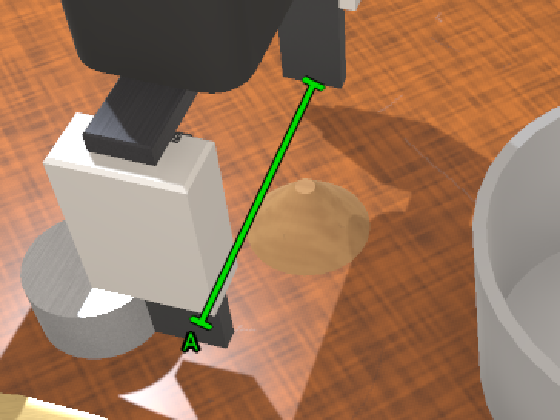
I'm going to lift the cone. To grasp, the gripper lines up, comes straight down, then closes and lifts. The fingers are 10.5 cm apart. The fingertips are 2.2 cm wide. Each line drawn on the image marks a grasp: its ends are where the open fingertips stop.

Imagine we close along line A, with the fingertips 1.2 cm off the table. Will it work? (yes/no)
no
